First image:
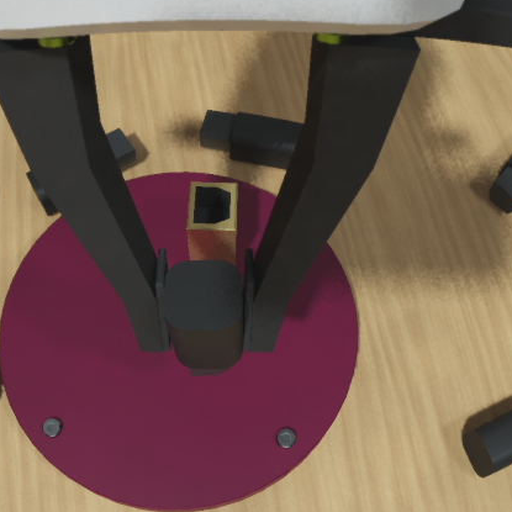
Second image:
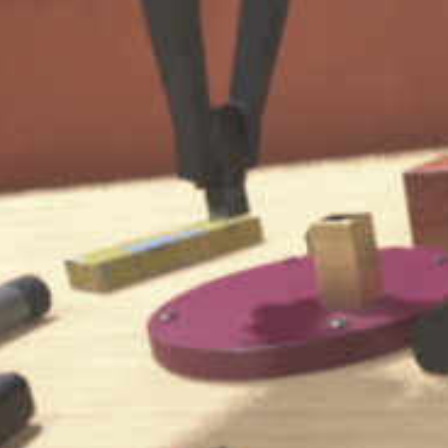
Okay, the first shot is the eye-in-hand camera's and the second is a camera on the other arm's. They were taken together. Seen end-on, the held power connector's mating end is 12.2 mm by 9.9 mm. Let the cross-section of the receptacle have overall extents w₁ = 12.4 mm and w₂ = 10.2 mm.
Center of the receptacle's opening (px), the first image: [212, 204]
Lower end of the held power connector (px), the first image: [211, 352]
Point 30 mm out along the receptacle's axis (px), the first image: [209, 139]
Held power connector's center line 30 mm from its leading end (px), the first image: [204, 308]
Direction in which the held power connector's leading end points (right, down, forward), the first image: [0.03, 0.34, 0.94]
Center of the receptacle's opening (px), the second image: [339, 217]
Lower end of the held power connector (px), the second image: [228, 217]
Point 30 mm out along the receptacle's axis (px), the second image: [324, 123]
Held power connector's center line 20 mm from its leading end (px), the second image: [216, 159]
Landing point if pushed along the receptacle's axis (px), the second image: [229, 222]
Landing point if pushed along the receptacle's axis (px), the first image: [211, 355]
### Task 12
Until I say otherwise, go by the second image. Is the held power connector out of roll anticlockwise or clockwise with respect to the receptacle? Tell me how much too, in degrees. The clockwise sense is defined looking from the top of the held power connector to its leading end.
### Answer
Anticlockwise, 2.2°
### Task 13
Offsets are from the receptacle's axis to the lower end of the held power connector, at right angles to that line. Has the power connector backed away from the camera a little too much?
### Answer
Yes
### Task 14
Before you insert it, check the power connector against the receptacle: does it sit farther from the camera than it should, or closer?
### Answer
Farther
